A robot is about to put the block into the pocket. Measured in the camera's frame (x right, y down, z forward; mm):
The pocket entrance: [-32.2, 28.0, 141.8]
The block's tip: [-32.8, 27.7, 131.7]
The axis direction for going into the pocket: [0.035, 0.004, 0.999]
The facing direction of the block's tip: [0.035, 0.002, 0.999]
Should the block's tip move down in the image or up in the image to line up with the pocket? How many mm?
down, 0.3 mm
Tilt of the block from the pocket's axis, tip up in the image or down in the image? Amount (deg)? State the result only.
0°
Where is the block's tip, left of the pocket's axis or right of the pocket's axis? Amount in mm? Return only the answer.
left, 0.2 mm
